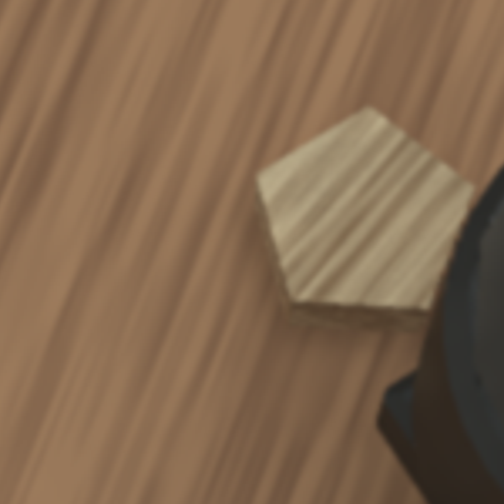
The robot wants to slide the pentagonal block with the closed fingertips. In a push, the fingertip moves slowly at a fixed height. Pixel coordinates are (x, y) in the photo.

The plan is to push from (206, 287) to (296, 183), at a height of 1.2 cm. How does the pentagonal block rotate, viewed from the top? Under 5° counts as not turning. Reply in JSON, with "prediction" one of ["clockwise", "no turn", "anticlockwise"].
{"prediction": "clockwise"}
